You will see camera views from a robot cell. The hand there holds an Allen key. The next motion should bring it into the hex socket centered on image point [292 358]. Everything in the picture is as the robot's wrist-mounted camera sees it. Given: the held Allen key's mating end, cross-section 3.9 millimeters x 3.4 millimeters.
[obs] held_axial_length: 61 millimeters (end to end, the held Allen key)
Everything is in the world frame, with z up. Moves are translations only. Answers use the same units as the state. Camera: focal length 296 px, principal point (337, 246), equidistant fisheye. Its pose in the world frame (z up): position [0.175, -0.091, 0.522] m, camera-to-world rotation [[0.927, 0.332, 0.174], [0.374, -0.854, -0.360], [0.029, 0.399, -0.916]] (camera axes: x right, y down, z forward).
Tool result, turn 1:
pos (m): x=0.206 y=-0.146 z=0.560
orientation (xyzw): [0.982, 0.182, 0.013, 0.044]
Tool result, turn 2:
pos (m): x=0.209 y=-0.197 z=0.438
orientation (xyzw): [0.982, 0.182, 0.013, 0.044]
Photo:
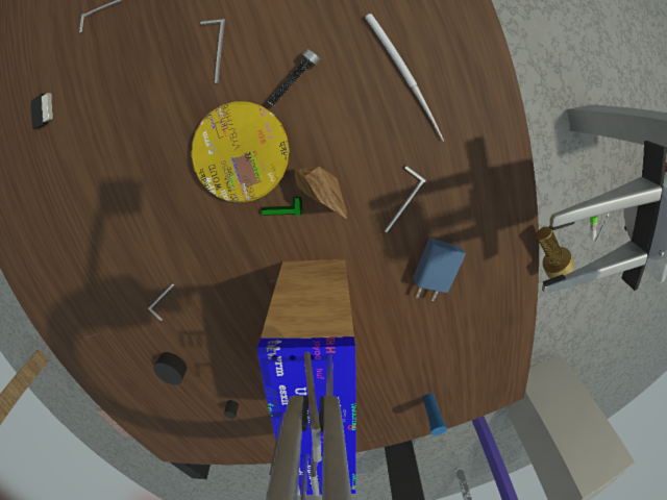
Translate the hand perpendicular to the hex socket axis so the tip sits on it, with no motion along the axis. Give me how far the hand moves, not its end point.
x=-0.006 y=-0.013 z=0.002

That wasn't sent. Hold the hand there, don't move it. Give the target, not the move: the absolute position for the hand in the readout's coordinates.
x=0.209 y=-0.197 z=0.438

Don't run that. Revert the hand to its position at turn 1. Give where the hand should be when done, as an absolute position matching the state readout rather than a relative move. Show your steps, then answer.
Now at x=0.209 y=-0.197 z=0.438
Move by x=-0.003 y=0.051 z=0.122
x: 0.209 - 0.003 = 0.206
y: -0.197 + 0.051 = -0.146
z: 0.438 + 0.122 = 0.560
Final answer: x=0.206 y=-0.146 z=0.560
